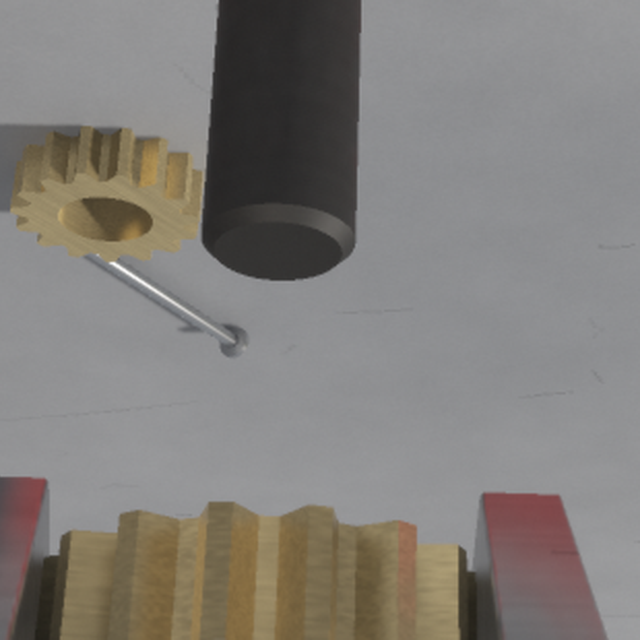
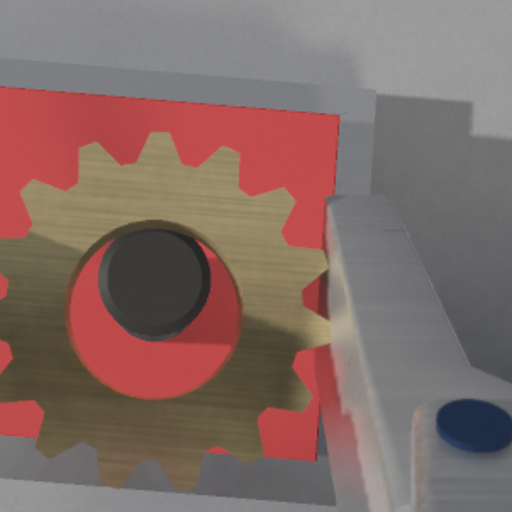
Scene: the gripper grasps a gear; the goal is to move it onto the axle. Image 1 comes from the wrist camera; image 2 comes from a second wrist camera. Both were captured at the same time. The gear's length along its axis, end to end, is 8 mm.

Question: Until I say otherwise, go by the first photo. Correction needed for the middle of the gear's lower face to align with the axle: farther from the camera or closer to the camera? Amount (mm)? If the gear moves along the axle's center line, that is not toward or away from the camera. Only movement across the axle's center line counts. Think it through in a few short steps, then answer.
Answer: Leading end at (262, 574), axle at (277, 252)
Gap along the axis ≈ 25.3 mm
Pushed straight on, it lands at (279, 225)
Its miss has a component of 26.6 px closer to the camera
Scale that way ≈ 6.35 px/mm
Offset = 26.6 / 6.35 = 4.2 mm
Answer: Farther, 4.2 mm

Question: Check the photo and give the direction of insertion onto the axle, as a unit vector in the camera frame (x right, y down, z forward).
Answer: [0.00, -0.85, 0.53]

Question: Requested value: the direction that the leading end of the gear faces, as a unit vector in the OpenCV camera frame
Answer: [0.00, -0.85, 0.53]

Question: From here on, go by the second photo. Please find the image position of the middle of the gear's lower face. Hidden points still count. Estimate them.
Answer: (154, 312)

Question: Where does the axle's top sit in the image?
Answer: (154, 278)

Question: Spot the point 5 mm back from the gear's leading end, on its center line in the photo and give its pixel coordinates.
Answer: (154, 310)

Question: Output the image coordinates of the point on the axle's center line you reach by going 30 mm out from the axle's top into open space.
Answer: (154, 257)

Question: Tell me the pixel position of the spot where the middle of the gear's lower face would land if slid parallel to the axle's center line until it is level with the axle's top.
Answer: (154, 320)
